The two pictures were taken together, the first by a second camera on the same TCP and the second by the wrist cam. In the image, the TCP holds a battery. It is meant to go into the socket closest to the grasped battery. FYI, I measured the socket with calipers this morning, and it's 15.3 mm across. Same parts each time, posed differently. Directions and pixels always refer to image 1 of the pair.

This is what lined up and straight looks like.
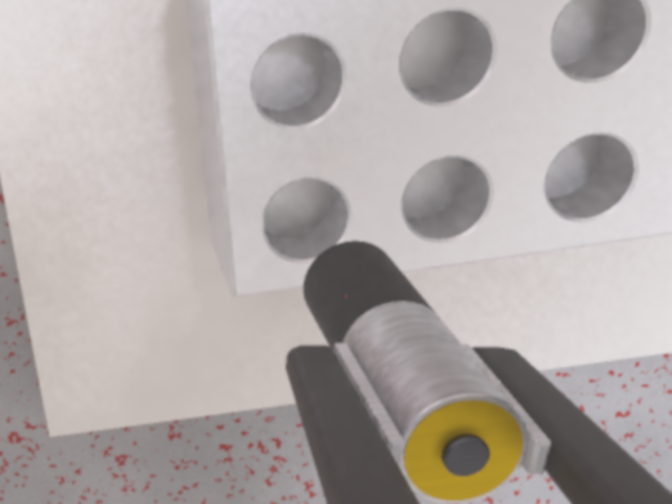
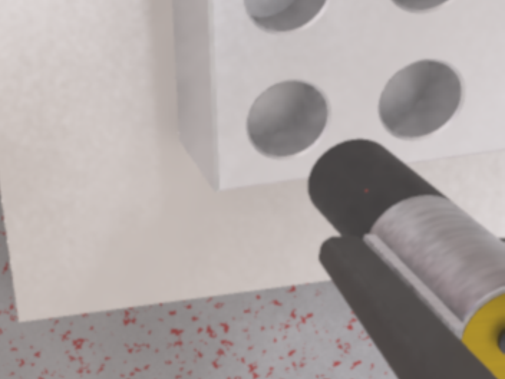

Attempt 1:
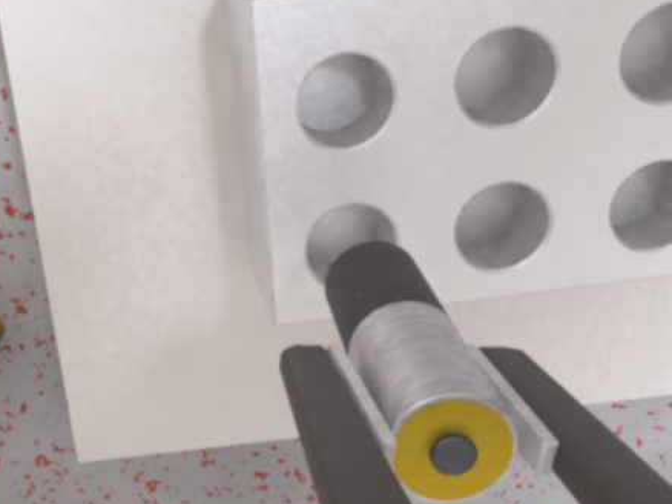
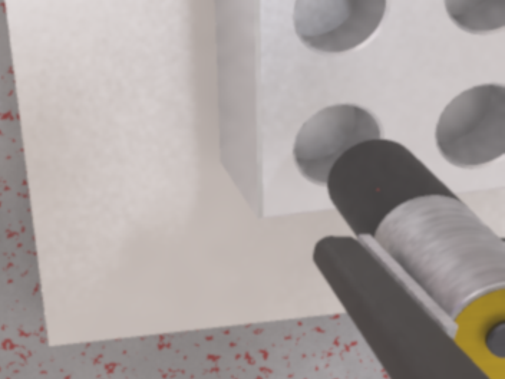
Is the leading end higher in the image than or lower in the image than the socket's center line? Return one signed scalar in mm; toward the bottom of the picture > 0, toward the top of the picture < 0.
-1
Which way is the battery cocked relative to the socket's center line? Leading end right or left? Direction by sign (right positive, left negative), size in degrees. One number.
+3
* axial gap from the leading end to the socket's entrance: 19 mm
